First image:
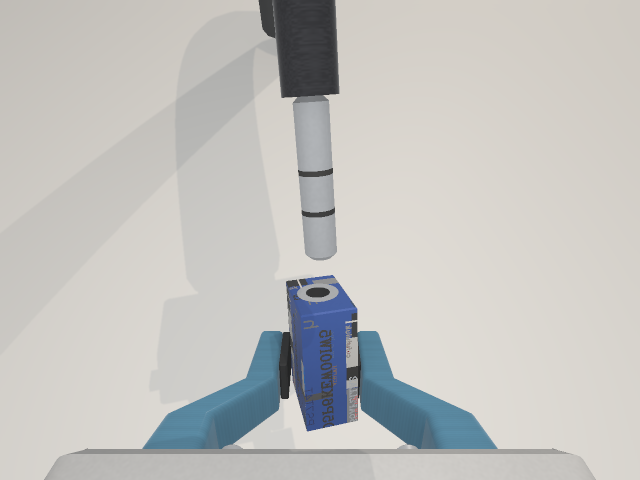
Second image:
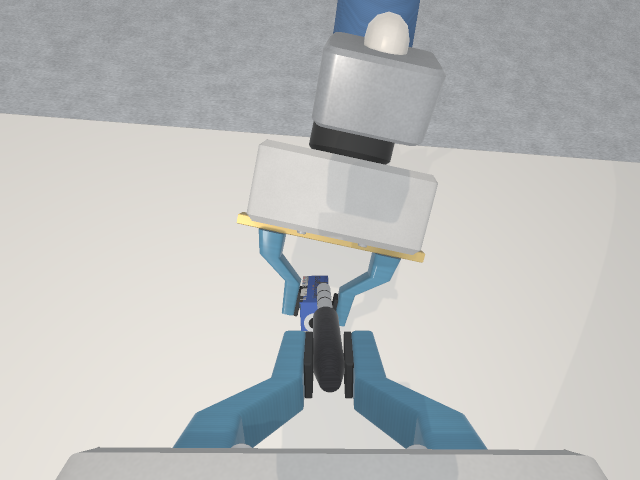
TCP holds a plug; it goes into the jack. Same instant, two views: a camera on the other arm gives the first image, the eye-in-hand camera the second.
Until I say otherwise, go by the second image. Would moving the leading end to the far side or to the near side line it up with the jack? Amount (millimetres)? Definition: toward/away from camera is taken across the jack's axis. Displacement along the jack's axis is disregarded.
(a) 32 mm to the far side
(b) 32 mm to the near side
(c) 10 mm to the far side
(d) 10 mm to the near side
a
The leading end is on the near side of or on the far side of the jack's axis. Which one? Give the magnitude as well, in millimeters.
Near side, 32 mm
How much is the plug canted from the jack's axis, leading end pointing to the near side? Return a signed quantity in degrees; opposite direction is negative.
-2
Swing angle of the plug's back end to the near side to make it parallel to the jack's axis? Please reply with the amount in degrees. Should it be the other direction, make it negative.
-2
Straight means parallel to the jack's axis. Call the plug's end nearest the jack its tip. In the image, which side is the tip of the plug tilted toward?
Left
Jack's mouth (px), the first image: (317, 292)
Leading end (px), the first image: (321, 256)
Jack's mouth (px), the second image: (315, 323)
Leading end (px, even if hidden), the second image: (323, 288)
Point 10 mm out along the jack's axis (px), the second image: (314, 332)
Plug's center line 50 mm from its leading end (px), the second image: (327, 344)
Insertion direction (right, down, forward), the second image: [0.02, -0.30, 0.95]
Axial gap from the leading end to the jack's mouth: 23 mm
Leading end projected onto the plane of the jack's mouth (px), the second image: (323, 269)
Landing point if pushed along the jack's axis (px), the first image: (324, 356)
